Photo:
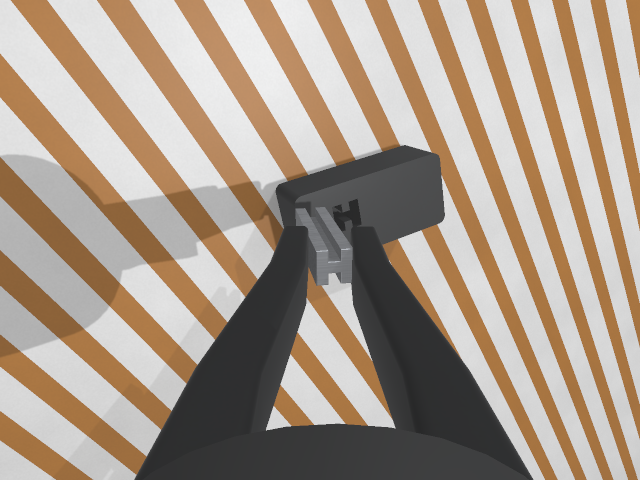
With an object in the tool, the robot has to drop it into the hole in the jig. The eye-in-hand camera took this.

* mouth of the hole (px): (347, 216)
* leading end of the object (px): (310, 221)
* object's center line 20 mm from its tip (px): (320, 240)
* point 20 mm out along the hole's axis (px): (372, 232)
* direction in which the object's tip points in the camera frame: [-0.18, -0.33, 0.93]
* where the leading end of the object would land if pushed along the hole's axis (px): (303, 216)
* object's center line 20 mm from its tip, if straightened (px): (334, 239)
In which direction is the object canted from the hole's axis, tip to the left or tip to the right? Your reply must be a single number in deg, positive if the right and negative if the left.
+13
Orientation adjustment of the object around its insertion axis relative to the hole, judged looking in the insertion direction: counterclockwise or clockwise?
counterclockwise
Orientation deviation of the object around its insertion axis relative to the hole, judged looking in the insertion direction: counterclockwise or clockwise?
clockwise
